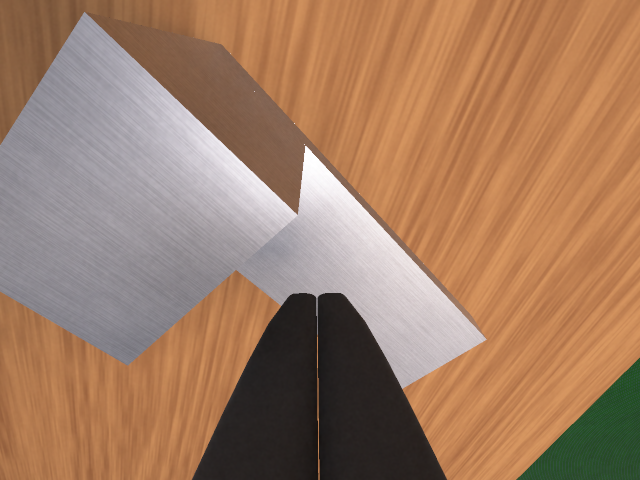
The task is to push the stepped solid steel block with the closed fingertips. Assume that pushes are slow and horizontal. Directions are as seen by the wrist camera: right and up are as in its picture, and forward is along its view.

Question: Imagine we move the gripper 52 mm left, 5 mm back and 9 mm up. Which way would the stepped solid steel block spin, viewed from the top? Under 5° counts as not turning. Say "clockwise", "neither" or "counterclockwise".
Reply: clockwise

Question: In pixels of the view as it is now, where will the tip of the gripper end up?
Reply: (113, 274)

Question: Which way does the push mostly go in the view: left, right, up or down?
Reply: left

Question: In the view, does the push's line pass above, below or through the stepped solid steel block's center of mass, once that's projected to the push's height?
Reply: Below it
